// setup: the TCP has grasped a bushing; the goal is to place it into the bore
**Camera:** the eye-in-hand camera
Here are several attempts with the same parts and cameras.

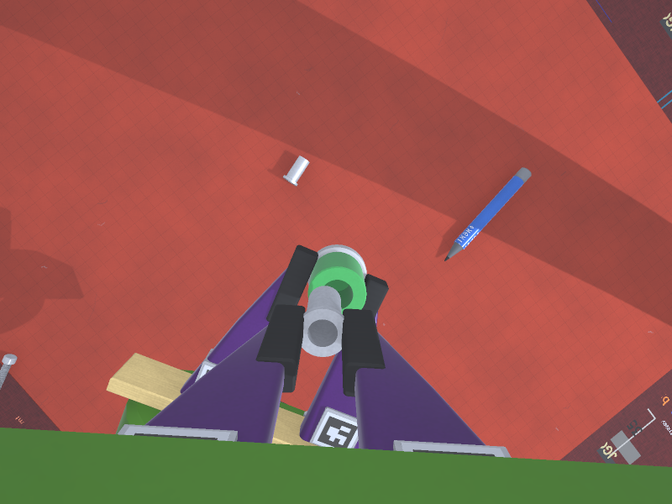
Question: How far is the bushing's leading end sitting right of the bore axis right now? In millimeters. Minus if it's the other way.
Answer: -4.0

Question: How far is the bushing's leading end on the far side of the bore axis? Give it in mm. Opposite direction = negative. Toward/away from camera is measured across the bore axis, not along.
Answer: 0.1

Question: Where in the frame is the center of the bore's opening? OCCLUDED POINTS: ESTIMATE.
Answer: [337, 294]

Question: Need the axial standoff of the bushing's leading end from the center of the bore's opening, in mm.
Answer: 5.4

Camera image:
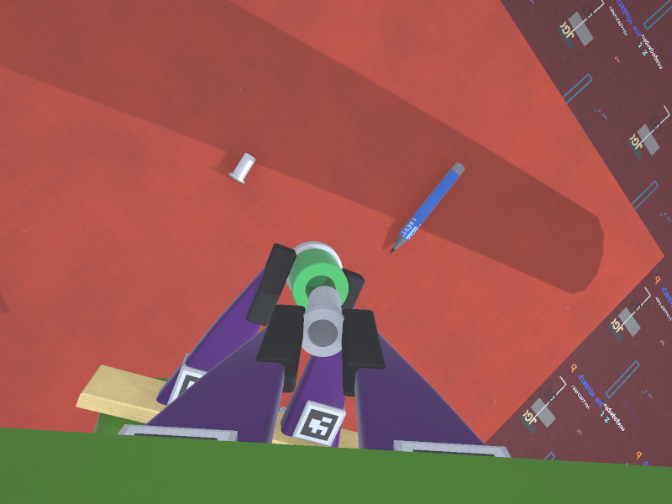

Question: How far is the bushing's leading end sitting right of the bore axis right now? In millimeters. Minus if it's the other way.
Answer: 0.0

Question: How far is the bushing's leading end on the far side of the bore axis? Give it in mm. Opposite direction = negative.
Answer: 0.0

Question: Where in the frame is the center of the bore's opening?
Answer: [320, 290]

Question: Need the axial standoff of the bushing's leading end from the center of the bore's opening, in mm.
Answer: 9.8
